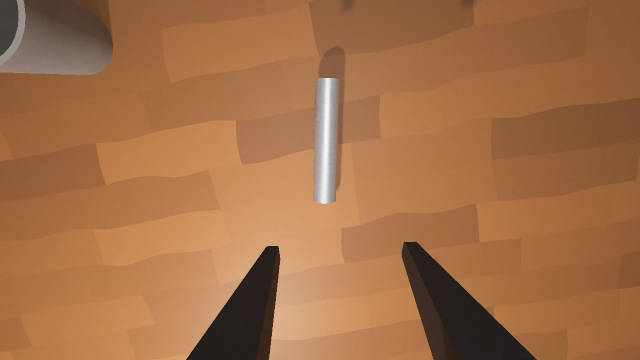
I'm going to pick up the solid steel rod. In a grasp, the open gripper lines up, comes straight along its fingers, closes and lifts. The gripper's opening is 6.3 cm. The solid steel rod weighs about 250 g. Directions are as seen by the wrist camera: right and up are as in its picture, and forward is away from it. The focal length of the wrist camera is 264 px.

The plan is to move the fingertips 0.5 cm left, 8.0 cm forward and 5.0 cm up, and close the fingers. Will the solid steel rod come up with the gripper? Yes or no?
No
